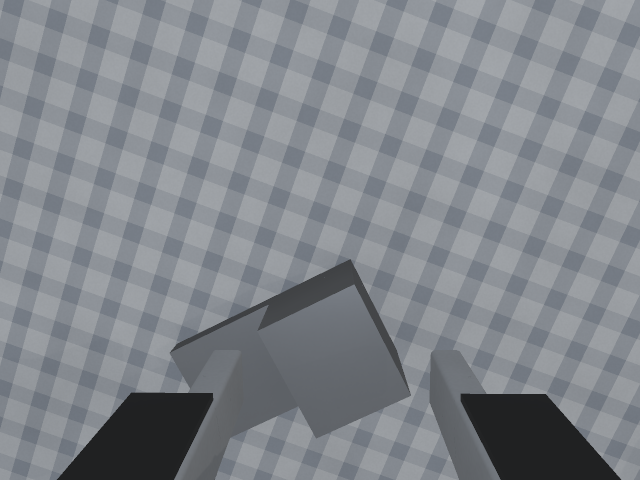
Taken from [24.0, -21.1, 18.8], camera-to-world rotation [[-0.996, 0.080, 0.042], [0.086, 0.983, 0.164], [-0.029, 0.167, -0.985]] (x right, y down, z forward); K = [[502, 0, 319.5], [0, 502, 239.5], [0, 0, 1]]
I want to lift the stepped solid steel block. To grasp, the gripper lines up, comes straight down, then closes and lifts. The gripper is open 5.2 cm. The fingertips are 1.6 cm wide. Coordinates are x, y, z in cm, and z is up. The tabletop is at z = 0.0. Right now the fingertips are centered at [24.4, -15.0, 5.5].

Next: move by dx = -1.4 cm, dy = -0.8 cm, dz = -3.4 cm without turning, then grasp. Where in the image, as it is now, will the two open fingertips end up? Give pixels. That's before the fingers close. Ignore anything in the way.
[299, 308] and [451, 308]

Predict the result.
A finger hits the stepped solid steel block on the way in.
